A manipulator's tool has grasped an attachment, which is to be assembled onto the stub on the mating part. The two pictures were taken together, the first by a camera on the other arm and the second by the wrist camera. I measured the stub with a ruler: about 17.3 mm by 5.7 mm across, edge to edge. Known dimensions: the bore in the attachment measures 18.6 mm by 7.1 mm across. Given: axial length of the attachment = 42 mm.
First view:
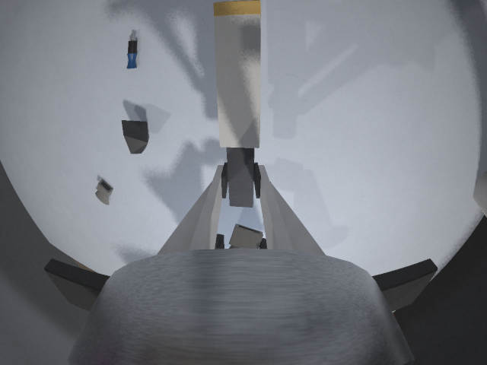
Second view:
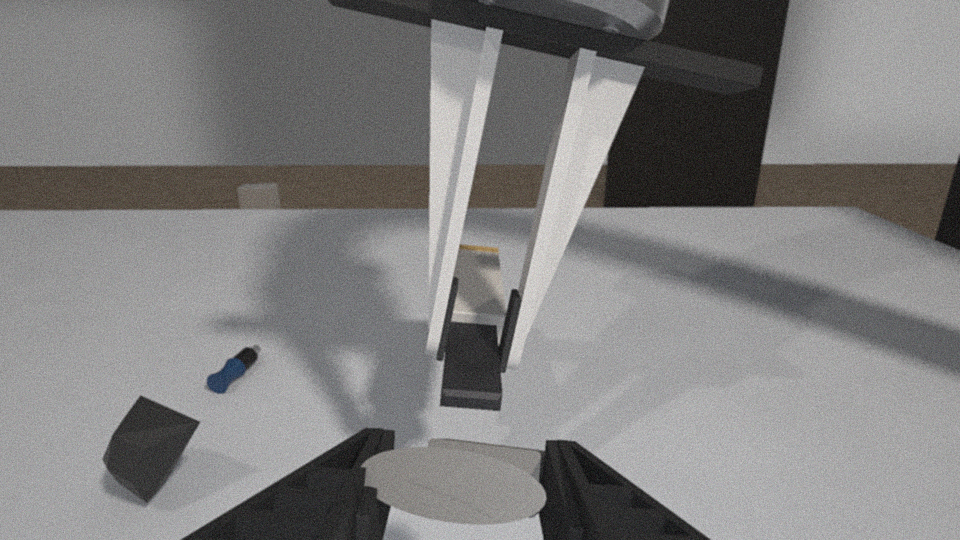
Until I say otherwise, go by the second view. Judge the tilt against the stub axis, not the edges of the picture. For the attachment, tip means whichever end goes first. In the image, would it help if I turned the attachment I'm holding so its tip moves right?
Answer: No

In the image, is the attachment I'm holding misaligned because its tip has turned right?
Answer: Yes

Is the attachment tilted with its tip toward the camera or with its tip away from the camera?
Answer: It's tilted 35.4° with its tip away from the camera.

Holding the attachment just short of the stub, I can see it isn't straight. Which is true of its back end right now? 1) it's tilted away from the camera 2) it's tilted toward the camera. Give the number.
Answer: 2

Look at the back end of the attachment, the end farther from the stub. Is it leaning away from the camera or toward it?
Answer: Toward it

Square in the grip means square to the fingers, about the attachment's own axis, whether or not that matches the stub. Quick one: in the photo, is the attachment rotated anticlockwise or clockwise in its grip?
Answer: It's rotated clockwise in its grip.

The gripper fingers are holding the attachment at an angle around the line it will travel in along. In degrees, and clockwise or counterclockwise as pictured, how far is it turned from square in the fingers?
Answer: 3.2 degrees, clockwise

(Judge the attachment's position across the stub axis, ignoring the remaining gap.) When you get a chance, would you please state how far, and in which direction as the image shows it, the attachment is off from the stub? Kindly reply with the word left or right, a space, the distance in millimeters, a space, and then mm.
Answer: right 6 mm

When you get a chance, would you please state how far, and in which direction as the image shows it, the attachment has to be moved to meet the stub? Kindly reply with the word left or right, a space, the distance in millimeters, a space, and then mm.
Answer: left 6 mm

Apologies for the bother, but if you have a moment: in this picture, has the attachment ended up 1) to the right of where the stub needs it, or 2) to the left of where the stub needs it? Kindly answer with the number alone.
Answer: 1

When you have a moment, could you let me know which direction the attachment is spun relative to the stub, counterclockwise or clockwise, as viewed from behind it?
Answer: Counterclockwise

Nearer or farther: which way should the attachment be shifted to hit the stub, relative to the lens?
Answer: Nearer
